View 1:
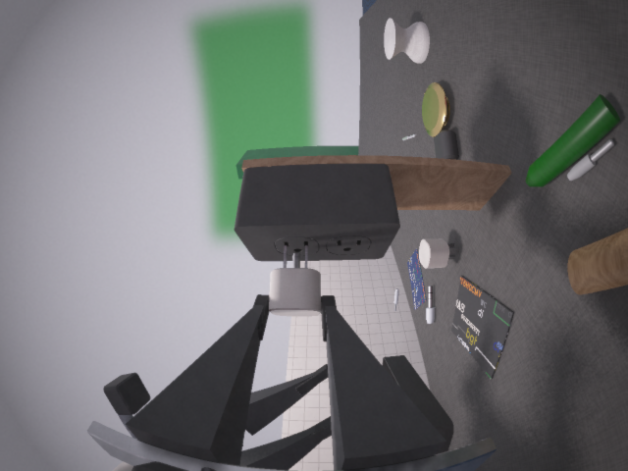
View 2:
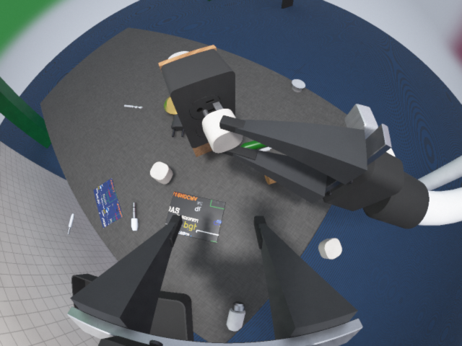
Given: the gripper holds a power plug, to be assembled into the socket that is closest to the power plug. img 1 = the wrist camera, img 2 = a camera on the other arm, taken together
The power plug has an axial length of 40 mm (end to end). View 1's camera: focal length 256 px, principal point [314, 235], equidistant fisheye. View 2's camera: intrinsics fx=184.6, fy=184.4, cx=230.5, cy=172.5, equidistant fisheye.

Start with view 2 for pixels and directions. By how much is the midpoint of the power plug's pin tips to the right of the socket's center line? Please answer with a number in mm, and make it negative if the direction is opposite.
3.6
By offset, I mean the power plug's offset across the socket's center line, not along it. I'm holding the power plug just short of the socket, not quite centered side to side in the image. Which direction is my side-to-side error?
Rightward.
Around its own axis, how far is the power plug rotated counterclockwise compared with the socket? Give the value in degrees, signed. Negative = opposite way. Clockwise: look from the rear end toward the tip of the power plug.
-3
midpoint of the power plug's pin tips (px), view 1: [296, 250]
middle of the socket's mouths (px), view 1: [297, 247]
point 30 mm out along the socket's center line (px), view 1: [296, 292]
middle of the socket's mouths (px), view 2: [205, 107]
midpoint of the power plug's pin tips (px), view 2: [210, 109]
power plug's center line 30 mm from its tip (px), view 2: [223, 132]
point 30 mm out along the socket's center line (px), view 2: [217, 131]
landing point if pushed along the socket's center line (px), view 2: [209, 106]
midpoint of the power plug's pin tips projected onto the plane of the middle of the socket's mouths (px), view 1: [296, 244]
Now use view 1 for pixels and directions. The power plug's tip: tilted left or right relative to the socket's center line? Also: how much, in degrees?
0°
